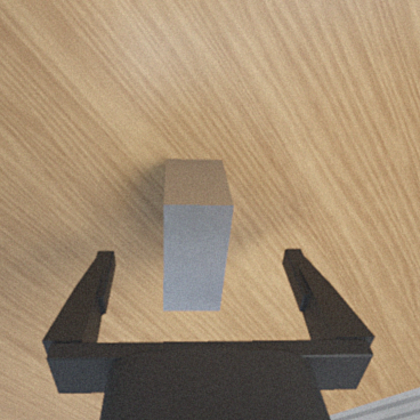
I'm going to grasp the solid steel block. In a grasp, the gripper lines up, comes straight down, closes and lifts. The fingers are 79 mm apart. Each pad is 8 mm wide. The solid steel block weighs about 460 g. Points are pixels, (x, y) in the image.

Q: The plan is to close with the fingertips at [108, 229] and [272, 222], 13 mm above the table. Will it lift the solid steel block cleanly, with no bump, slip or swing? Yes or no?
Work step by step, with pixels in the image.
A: Way in: clear.
The fingers overlap it by 24 mm from their tips.
Width at the pads: 26 mm
Once gripped, the pads press on it head-on.
Weight: about 460 g
Center of mass: [192, 234], 1 mm horizontally from the middle of where it's gripped
The pads can hold that.
Answer: Yes
